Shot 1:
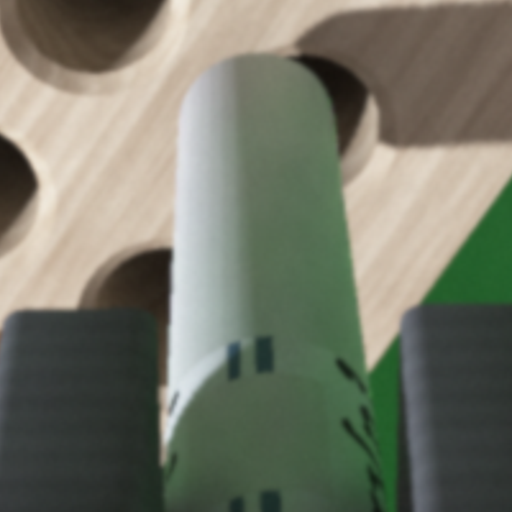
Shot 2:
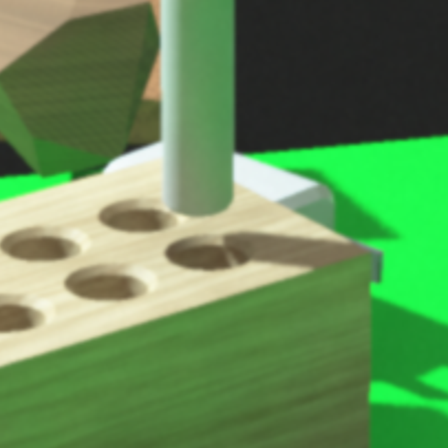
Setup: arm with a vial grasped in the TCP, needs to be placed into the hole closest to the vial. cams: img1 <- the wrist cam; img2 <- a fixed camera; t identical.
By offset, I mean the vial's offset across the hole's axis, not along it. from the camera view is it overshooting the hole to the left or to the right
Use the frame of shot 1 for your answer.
to the left
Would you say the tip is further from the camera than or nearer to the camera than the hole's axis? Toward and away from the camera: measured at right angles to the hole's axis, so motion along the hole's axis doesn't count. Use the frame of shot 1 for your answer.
Nearer
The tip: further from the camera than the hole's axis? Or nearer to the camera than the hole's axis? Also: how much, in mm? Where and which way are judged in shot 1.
4 mm nearer
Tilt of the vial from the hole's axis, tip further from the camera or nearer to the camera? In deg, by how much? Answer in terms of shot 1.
1° nearer
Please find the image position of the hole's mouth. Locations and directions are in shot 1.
(302, 134)
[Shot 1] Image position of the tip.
(256, 119)
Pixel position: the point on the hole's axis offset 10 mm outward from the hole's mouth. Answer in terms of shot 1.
(304, 183)
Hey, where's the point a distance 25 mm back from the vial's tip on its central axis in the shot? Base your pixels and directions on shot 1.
(263, 267)
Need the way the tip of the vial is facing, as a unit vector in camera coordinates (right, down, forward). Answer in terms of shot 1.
[-0.04, -0.24, 0.97]
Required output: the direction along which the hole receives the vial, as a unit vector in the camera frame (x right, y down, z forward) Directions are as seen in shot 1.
[-0.02, -0.22, 0.98]
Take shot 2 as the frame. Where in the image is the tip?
(197, 203)
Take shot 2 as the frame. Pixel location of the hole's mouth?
(210, 252)
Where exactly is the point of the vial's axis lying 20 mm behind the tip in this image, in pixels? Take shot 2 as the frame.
(197, 94)
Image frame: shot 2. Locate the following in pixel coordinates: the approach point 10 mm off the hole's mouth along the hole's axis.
(209, 197)
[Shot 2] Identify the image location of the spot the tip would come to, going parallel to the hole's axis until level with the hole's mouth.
(198, 240)
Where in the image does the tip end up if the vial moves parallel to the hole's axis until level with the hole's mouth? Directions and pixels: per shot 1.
(256, 88)
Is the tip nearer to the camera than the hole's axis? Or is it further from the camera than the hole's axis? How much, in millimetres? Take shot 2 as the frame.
5 mm further
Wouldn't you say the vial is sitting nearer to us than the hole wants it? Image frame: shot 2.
No
